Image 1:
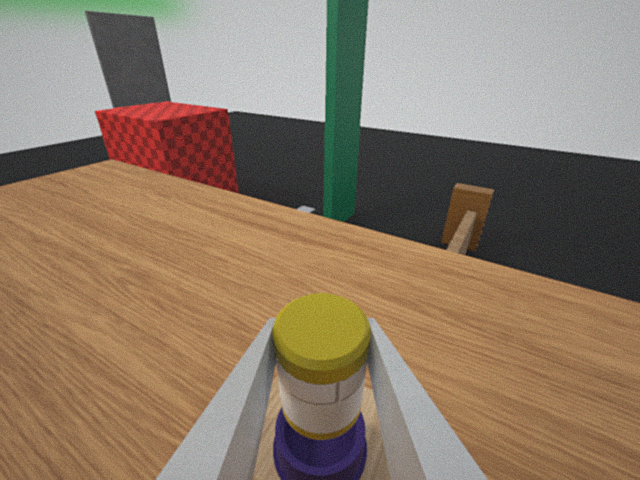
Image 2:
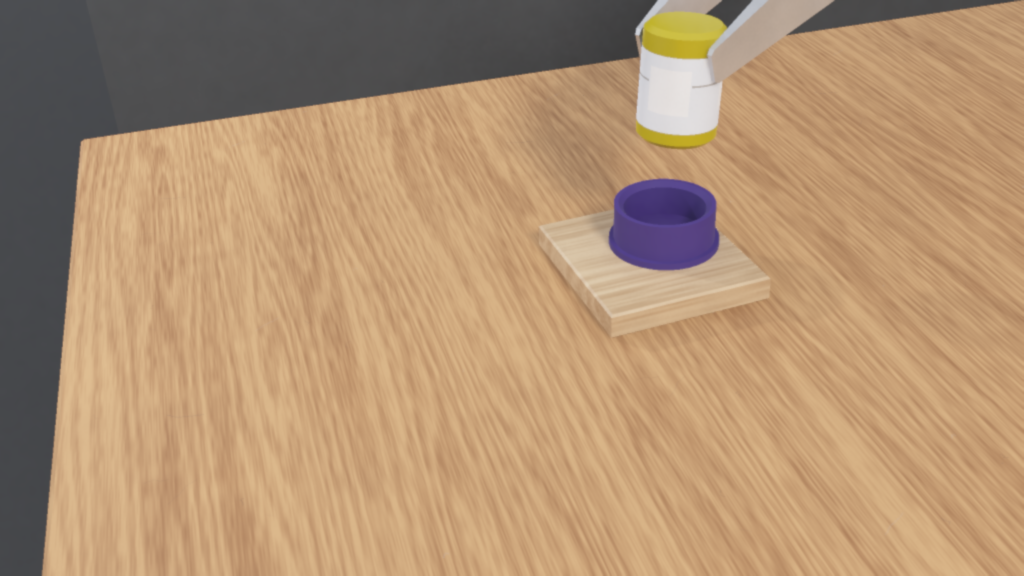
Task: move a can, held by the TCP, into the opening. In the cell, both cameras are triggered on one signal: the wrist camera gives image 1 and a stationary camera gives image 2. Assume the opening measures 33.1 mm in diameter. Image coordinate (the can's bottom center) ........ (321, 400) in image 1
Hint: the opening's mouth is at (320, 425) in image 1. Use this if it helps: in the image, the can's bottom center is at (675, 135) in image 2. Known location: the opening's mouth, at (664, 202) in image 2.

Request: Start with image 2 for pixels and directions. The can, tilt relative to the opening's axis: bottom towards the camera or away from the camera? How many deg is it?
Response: 3° towards

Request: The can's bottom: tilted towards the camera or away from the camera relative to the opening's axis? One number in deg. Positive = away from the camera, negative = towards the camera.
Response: -3

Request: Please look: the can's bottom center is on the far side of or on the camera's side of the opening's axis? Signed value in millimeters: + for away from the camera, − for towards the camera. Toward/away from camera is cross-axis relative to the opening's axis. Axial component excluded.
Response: +5

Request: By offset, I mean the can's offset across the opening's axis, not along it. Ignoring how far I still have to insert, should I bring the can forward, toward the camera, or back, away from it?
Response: I should bring it forward.

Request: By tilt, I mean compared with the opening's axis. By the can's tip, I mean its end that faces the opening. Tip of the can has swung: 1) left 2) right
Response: 1

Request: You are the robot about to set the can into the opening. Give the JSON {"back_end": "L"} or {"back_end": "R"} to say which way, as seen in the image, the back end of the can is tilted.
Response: {"back_end": "R"}
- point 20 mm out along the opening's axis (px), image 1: (320, 397)
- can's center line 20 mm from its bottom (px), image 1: (321, 370)
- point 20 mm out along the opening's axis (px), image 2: (666, 157)
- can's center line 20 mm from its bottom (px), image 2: (680, 86)
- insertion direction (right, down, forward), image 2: [0.04, 0.84, 0.54]
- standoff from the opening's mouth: 27 mm
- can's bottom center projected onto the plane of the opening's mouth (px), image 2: (673, 196)
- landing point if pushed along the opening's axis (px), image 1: (321, 438)

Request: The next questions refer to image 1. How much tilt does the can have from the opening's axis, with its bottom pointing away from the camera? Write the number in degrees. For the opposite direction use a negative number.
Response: +4

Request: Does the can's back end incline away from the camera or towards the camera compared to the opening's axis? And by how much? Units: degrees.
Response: 4° towards
